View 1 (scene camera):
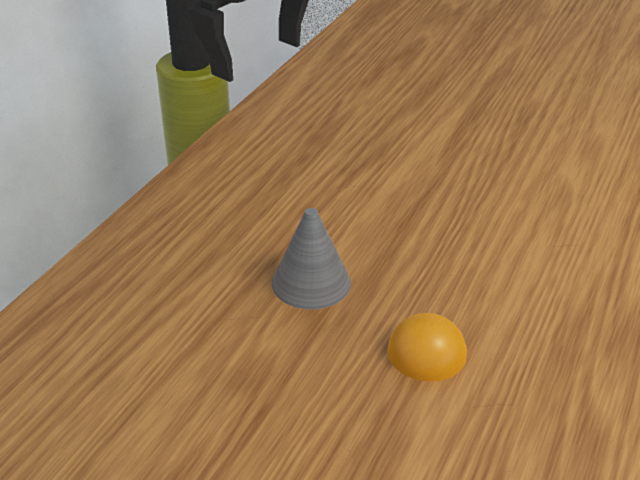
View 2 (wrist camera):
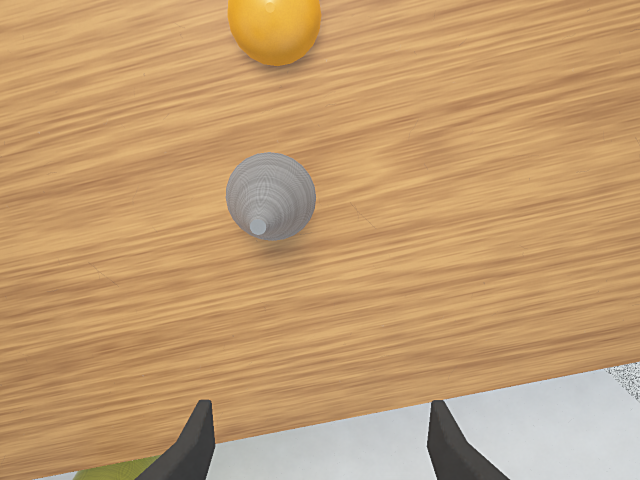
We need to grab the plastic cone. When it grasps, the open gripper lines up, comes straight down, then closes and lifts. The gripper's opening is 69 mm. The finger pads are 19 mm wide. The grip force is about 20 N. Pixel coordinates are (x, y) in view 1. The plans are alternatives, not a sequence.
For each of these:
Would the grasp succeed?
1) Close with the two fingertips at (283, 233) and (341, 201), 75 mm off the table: Yes
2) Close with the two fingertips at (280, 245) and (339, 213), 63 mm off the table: Yes
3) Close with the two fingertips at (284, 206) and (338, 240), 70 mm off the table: Yes
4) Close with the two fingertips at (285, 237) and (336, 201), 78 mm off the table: Yes
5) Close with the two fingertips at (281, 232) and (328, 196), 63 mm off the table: No
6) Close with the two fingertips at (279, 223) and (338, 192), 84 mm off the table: No
